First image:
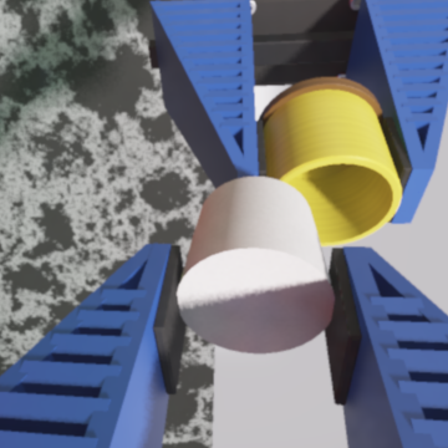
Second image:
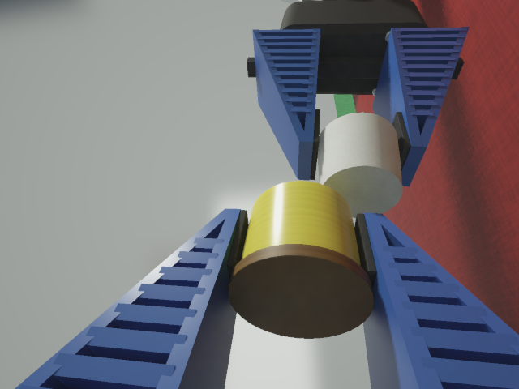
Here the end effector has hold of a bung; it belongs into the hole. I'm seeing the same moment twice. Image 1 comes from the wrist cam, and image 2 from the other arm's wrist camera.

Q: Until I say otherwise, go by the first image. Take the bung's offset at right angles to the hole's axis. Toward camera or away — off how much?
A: 7.0 mm toward the camera.
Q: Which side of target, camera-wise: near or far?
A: Near.
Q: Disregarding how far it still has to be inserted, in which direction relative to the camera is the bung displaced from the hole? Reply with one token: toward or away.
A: toward
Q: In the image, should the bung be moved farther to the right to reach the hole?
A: Yes
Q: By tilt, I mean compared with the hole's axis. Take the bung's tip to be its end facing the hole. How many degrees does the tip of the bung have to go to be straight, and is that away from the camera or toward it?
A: 10°, toward the camera
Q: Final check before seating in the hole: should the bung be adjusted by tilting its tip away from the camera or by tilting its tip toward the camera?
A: It should be adjusted by tilting its tip 10° toward the camera.
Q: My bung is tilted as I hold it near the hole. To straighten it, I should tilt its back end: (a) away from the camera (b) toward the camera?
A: a
